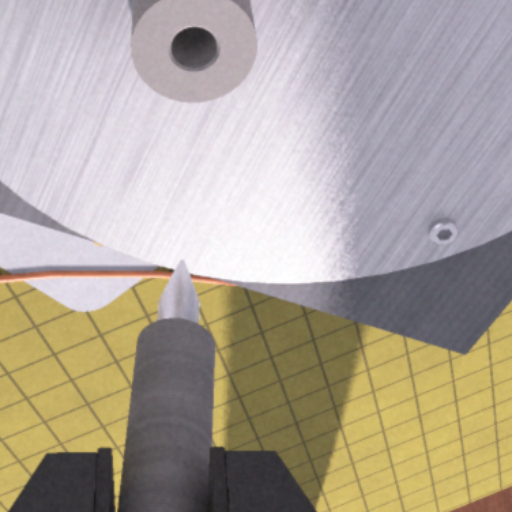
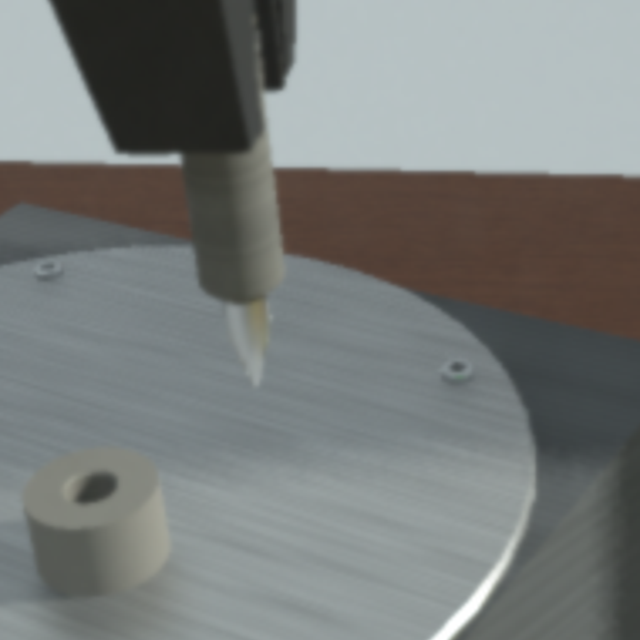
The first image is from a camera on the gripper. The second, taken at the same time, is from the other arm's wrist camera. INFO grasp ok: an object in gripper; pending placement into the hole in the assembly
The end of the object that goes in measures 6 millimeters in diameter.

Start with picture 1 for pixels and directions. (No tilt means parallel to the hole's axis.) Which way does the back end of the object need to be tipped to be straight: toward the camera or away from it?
The back end needs to be tipped toward the camera.

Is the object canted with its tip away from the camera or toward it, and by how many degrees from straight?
Tip toward the camera, 2°

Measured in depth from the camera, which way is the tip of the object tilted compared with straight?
Toward the camera

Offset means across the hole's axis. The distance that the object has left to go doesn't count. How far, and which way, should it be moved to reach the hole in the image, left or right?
3.4 mm right

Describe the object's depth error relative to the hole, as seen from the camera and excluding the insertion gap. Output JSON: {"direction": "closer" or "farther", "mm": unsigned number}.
{"direction": "farther", "mm": 26.0}

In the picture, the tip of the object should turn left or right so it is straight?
left

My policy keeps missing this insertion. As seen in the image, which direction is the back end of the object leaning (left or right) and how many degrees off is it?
Left, 4 degrees

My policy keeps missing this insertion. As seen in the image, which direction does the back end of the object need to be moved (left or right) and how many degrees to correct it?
Right, 4 degrees
